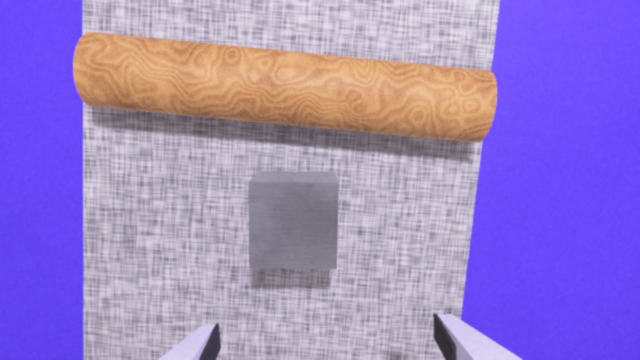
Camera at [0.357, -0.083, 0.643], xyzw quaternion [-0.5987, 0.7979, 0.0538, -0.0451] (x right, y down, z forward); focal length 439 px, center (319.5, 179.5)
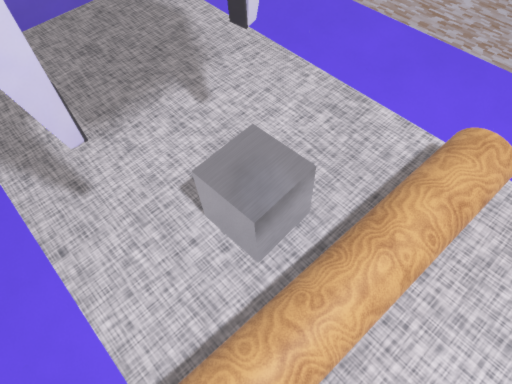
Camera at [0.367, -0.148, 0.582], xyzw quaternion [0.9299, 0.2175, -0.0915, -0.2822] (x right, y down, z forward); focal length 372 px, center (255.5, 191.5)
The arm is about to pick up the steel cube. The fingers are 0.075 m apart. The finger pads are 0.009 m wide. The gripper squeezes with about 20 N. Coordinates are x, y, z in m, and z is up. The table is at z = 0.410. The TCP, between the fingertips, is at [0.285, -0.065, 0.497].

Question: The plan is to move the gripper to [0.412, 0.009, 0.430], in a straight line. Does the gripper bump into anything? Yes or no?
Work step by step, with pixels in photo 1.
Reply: Path of the gripper's tip: [326, 330] to [97, 59]
Height above the table: 0.087 m to 0.020 m
After 0.127 m, a finger hits the wooden rod at [221, 91].
Answer: Yes
